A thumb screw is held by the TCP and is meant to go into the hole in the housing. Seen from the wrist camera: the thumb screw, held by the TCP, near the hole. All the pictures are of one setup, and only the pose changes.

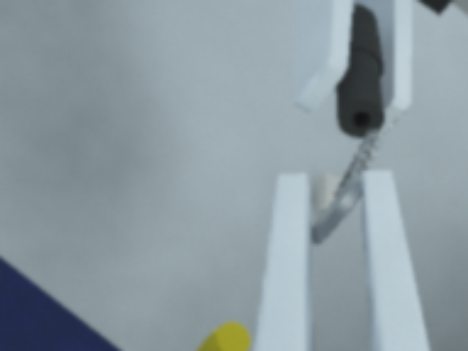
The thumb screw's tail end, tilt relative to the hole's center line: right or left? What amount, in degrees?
Left, 13°
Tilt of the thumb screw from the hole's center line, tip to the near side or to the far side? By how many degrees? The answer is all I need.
Far side, 17°
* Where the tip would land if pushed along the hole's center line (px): [370, 103]
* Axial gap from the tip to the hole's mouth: 13.4 mm

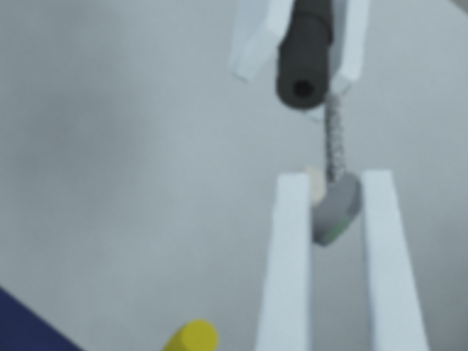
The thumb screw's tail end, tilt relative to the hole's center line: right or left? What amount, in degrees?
0°
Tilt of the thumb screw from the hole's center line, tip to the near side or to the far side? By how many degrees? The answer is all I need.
0°
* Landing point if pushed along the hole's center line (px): [332, 98]
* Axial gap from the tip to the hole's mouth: 0.2 mm

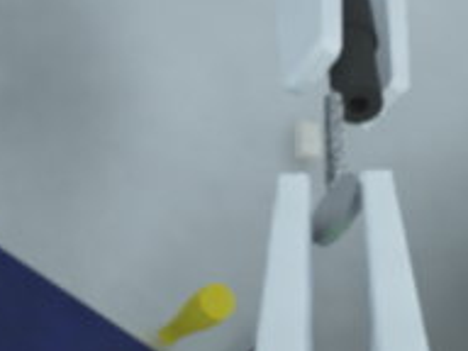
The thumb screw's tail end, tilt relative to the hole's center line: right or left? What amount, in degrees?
Left, 2°
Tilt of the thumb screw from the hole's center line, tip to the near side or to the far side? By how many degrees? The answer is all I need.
Far side, 6°
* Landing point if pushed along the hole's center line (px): [332, 97]
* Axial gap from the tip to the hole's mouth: 0.3 mm

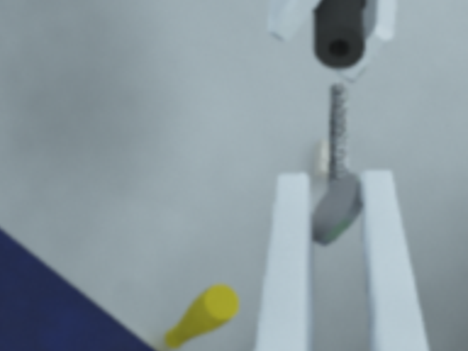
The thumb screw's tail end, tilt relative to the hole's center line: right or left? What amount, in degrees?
Left, 2°
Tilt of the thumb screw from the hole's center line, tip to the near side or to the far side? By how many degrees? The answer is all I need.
Near side, 3°
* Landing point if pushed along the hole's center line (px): [338, 61]
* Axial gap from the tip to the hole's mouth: 10.9 mm

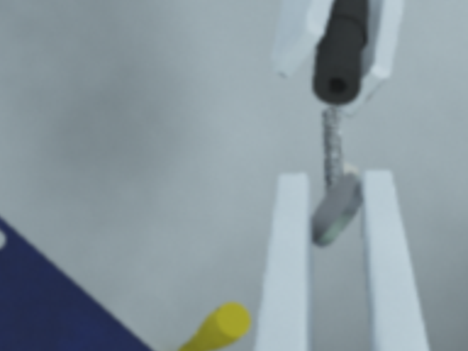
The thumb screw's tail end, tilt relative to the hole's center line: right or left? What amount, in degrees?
Right, 4°
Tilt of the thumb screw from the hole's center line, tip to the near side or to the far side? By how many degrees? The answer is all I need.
Far side, 7°
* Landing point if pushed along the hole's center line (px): [332, 83]
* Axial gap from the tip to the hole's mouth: 12.1 mm

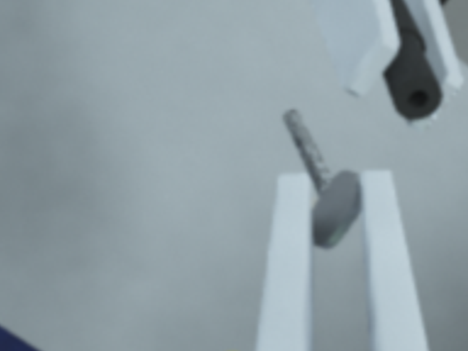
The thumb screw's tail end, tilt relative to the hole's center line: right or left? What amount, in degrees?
Right, 9°
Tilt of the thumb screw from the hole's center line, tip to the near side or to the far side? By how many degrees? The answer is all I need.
Far side, 1°
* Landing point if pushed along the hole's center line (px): [290, 112]
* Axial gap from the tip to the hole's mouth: 1.2 mm

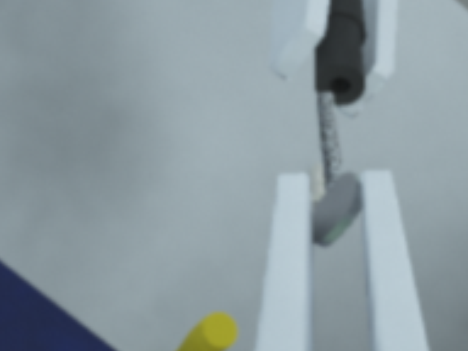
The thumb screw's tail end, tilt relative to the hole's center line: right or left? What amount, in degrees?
Right, 3°
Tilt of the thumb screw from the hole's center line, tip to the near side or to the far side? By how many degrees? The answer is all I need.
0°
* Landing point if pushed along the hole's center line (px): [324, 80]
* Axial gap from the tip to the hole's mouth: 7.7 mm

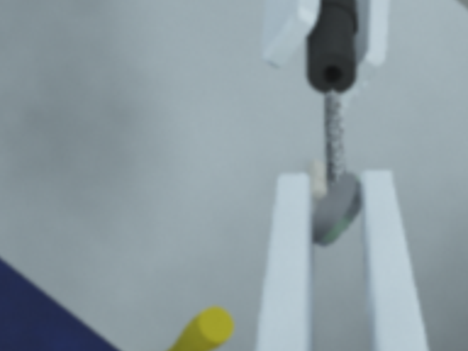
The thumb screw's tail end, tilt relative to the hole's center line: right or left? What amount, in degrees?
0°
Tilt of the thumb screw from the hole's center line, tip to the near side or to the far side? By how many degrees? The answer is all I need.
0°
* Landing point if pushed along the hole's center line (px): [331, 74]
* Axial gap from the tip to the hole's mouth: 9.8 mm
